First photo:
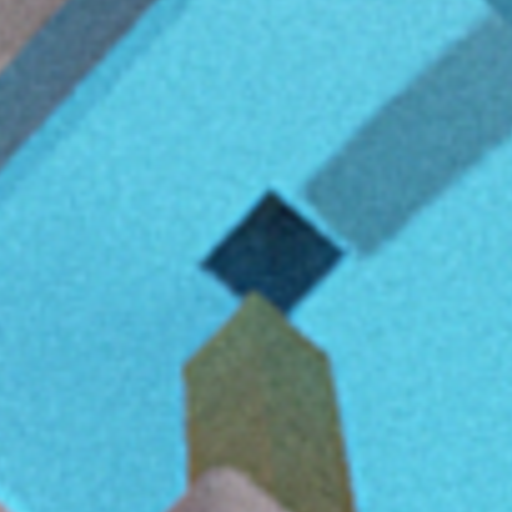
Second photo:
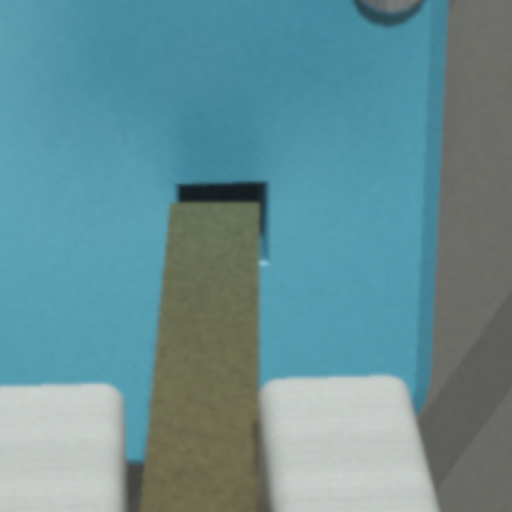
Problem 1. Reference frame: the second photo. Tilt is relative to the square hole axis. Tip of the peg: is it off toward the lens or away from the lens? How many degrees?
Away from the lens, 2°

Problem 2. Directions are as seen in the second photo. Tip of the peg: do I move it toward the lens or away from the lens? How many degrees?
Toward the lens, 2°

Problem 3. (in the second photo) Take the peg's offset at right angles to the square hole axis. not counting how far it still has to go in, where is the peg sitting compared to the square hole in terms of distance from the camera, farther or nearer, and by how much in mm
nearer, 3.9 mm

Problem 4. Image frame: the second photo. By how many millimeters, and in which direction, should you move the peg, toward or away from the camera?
3.9 mm away from the camera

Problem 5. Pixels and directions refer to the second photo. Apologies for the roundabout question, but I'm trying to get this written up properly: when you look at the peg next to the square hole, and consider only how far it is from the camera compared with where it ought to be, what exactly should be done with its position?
Move it farther from the camera

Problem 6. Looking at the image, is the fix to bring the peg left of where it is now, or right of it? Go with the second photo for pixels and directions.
The fix is to bring it right.

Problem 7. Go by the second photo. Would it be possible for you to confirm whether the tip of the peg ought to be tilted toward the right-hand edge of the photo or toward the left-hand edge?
It ought to be tilted toward the left-hand edge.

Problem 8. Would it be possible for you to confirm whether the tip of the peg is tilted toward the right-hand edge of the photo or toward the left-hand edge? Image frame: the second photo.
It is tilted toward the right-hand edge.
